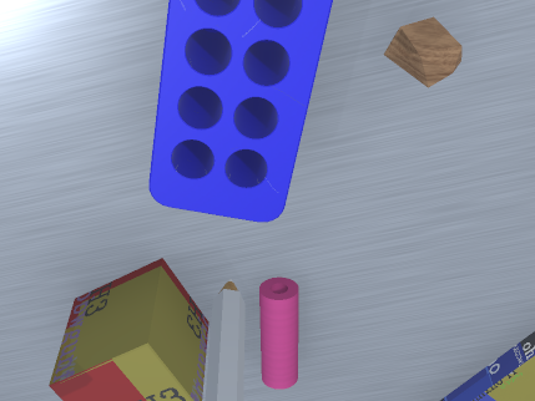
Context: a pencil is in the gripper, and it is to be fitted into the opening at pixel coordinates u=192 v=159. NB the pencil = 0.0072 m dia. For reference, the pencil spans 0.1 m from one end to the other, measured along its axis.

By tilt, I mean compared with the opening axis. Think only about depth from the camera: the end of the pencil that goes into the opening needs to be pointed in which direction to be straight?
Toward the camera

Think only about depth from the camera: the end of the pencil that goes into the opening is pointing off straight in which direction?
Away from the camera

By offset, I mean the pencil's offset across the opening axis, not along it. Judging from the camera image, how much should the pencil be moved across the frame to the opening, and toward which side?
13.1 mm toward the left

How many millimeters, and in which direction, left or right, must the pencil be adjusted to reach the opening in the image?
13.1 mm, left

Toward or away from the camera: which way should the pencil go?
Away from the camera

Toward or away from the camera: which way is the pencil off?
Toward the camera

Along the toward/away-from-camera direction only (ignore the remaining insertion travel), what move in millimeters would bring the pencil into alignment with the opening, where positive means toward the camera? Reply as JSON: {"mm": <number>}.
{"mm": -12.4}
